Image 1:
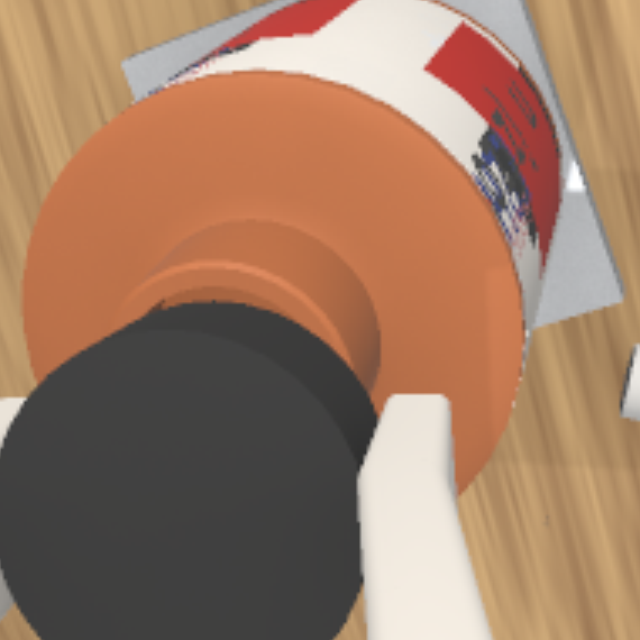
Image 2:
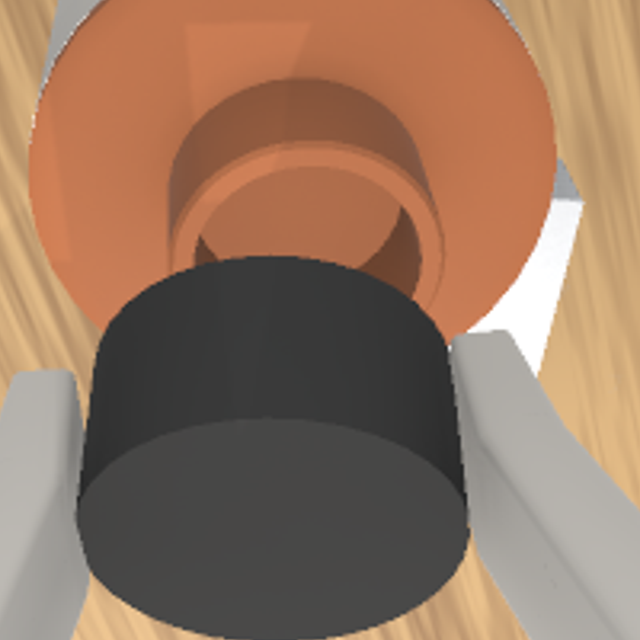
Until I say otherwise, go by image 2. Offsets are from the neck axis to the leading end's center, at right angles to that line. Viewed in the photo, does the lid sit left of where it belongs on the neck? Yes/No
Yes
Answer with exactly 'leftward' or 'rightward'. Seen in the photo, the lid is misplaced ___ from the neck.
leftward
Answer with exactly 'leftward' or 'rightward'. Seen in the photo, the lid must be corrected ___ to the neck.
rightward
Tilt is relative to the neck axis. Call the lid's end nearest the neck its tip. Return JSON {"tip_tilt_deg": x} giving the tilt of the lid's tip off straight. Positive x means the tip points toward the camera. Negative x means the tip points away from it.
{"tip_tilt_deg": 12}
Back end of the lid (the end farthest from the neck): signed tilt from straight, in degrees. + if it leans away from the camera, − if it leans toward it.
12°
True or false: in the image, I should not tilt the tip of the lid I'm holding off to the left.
False
